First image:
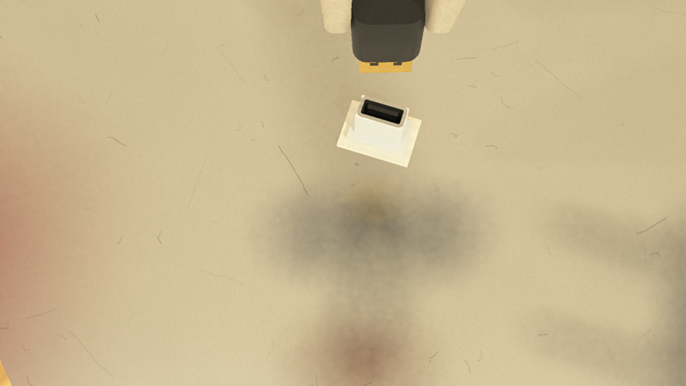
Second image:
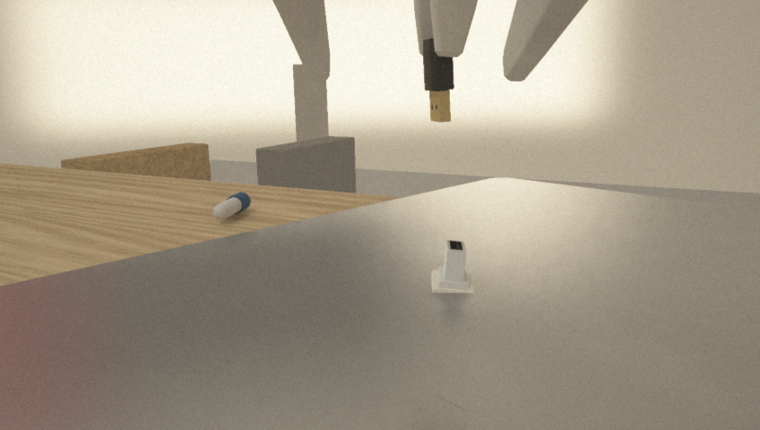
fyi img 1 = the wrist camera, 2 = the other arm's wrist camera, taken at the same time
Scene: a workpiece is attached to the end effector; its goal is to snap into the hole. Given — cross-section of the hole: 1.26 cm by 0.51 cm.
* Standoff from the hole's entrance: 50.5 mm
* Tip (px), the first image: x=385, y=63
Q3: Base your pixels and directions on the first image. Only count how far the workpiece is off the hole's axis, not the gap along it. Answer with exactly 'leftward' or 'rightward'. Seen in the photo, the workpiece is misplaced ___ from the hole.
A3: leftward
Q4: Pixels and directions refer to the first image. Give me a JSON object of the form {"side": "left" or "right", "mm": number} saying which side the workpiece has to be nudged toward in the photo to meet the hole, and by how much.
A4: {"side": "right", "mm": 0.8}
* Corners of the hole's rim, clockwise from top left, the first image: x=365, y=98, x=404, y=110, x=399, y=124, x=360, y=113
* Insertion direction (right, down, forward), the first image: [0.00, 0.31, 0.95]
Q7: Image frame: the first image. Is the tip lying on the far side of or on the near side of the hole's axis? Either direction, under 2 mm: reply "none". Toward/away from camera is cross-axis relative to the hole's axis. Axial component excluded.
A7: Near side
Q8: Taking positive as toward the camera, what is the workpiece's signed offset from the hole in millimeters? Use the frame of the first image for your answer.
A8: +11.4 mm
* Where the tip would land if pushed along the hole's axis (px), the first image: x=375, y=145
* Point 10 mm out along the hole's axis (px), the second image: x=458, y=222
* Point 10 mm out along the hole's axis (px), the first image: x=384, y=97
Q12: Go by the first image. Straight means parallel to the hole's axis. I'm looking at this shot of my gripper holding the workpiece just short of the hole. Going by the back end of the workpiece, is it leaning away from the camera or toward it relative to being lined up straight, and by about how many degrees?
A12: Toward the camera, 8°
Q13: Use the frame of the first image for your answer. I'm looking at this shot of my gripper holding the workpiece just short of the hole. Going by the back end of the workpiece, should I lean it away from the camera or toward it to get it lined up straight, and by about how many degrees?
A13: Away from the camera, 8°
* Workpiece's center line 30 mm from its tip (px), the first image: x=388, y=6
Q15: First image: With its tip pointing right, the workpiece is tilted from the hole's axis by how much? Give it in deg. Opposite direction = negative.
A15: 1
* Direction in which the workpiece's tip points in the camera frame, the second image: [0.07, 0.97, 0.22]
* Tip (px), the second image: x=440, y=121
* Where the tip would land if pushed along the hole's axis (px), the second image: x=428, y=243
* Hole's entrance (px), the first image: x=382, y=111
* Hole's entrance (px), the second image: x=456, y=245
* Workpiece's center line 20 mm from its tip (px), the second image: x=438, y=69
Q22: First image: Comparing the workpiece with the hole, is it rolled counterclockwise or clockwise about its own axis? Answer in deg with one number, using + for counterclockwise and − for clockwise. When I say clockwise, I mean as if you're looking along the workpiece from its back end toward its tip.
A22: 18
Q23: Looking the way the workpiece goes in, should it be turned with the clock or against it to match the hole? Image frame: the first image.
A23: With it
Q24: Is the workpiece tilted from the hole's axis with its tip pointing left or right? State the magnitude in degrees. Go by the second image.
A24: Right, 8 deg
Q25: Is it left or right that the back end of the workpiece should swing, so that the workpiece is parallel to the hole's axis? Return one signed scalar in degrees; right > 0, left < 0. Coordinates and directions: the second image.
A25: 8
